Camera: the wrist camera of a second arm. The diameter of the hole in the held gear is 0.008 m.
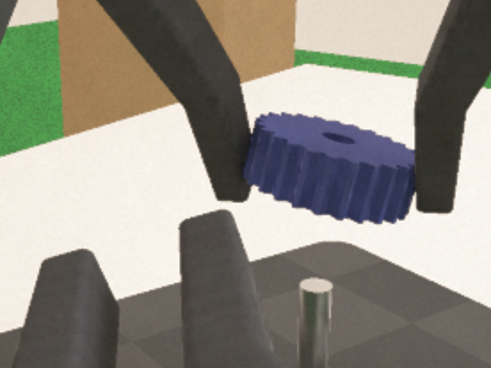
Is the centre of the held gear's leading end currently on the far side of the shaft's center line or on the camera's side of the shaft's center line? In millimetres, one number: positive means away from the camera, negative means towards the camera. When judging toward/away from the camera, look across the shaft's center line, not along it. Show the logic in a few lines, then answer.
Lower end at (325, 191), shaft at (316, 285)
Gap along the axis ≈ 21.3 mm
Pushed straight on, it lands at (320, 276)
Its miss has a component of 8.6 px away from the camera
Scale that way ≈ 1.83 px/mm
Offset = 8.6 / 1.83 = 4.7 mm
Answer: 4.7
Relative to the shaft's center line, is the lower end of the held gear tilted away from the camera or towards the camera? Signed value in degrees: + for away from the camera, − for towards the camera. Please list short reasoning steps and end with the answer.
If it were straight, the held gear would be seen about 71° from end-on
It's seen about 74° from end-on
Its upper end leans 74 - 71 = 3° away from the camera, so its lower end points towards the camera
Answer: -3
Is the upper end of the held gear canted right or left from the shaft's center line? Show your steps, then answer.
Lower end at (325, 191)
10 mm back along its center line: (336, 149)
If it were straight, that would be at (327, 148)
The difference has a component of 8.8 px right
At about 4.52 px/mm, that's 8.8 / 4.52 = 1.9 mm
Its upper end leans asin(1.9 / 10) = 11° that way, so its lower end points left
Answer: Right
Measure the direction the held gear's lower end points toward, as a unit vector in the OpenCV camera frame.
[-0.22, 0.93, 0.31]
